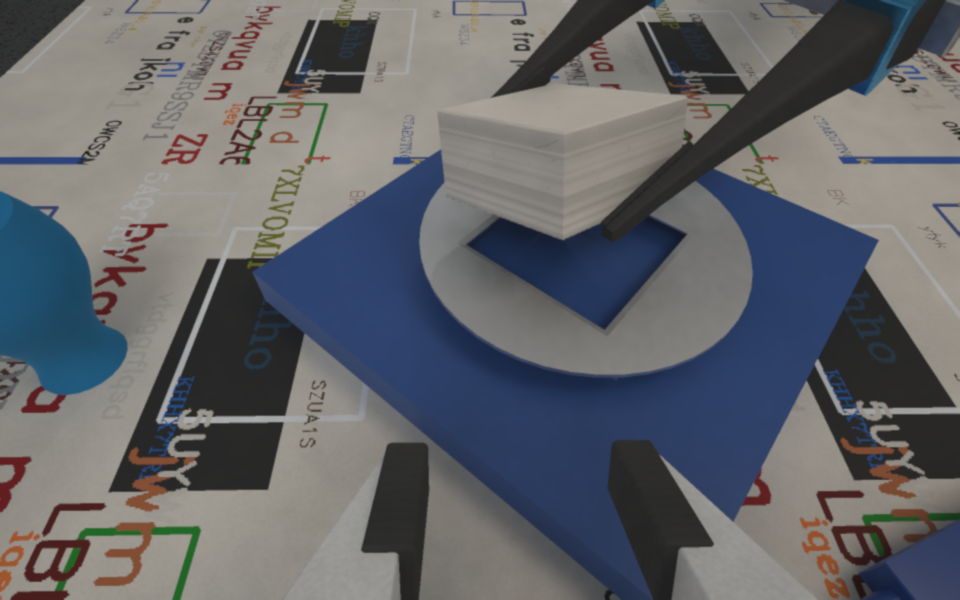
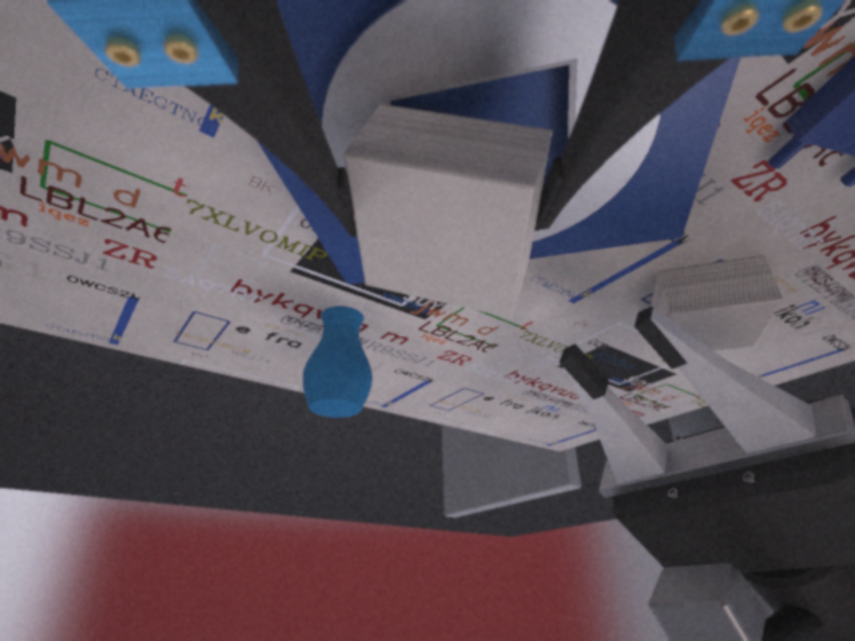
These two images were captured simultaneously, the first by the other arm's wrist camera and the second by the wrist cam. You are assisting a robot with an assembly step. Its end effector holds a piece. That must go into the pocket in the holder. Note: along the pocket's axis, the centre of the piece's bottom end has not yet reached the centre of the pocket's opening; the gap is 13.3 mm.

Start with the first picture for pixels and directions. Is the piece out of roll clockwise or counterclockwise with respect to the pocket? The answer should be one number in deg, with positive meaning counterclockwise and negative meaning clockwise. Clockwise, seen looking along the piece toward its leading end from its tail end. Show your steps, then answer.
Across its leading end, its midline runs from (506, 179) to (623, 213)
Matched to the pocket, that would run from (497, 182) to (631, 208)
So it's rolled about 10° clockwise
Final answer: -10

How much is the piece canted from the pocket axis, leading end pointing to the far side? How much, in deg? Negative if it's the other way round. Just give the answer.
-19

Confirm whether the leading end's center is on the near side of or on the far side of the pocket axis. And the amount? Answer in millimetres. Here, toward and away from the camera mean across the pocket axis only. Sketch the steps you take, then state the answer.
The first picture: leading end at (558, 194), pocket at (578, 237)
The second picture: leading end at (461, 189), pocket at (487, 154)
Let g be the gap along the axis, d the offset away from the first picture's camera, and s the offset to the right in the first picture
s ≈ -9.0 mm
In the first picture it looks 12.1 mm out along the axis: 0.73 g + 0.68 d + 0.02 s = 12.1
In the second picture it looks 9.7 mm out along the axis: 0.68 g - 0.65 d - 0.36 s = 9.7
Solving: g = 13.2 mm, d = 3.9 mm
Final answer: far side, 3.9 mm

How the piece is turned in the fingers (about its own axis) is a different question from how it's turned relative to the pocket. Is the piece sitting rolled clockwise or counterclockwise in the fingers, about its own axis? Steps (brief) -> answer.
Across its leading end, its midline runs from (506, 179) to (623, 213)
Square in the fingers, that would run from (504, 179) to (624, 212)
So it's rolled about 2° clockwise
Final answer: clockwise

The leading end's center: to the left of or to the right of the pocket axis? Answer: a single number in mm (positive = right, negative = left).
-9.0

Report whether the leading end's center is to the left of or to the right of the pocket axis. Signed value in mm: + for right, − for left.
-9.0

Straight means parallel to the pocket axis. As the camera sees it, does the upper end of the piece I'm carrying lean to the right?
No

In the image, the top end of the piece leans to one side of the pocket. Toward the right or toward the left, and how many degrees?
Toward the left, 9°
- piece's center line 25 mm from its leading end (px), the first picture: (559, 113)
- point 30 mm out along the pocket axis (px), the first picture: (595, 161)
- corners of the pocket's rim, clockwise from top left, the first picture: (465, 242), (558, 167), (688, 231), (605, 328)
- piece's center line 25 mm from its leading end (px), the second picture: (438, 238)
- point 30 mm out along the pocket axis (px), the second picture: (494, 222)
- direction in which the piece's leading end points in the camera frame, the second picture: [0.31, -0.74, 0.60]
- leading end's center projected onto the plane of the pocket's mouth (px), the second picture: (459, 160)
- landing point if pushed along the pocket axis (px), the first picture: (553, 225)
